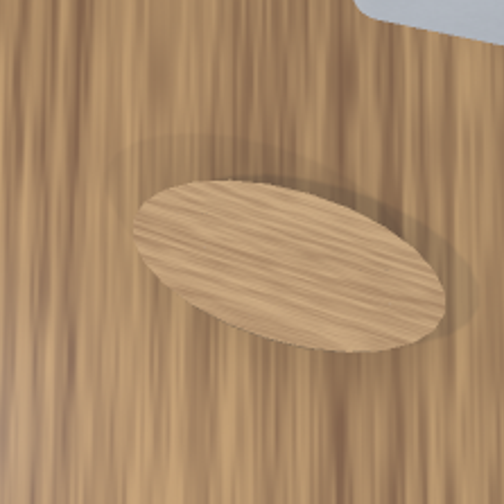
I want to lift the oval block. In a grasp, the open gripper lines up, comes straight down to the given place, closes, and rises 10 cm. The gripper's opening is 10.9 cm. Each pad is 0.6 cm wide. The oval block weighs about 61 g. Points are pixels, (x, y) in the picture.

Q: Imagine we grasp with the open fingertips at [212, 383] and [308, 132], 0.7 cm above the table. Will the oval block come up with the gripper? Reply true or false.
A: true
